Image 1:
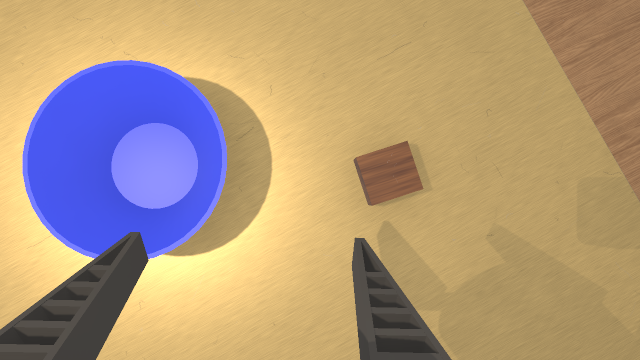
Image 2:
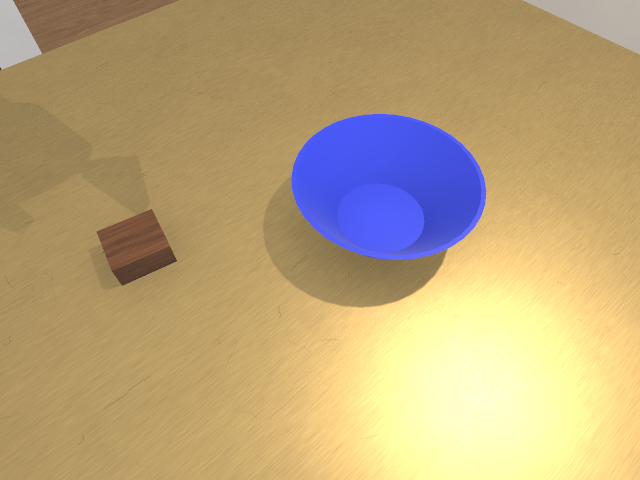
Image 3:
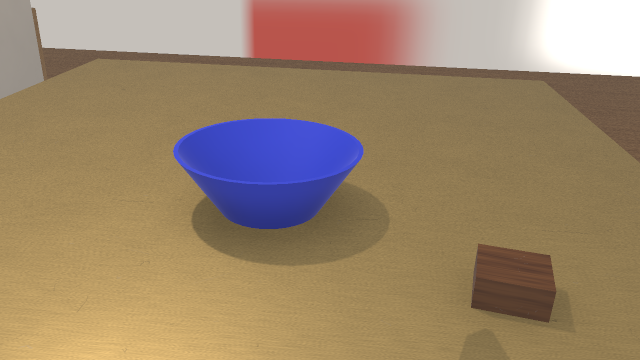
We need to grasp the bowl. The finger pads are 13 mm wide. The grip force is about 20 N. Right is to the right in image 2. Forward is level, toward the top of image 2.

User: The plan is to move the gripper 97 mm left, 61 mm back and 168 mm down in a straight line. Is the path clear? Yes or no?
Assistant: No
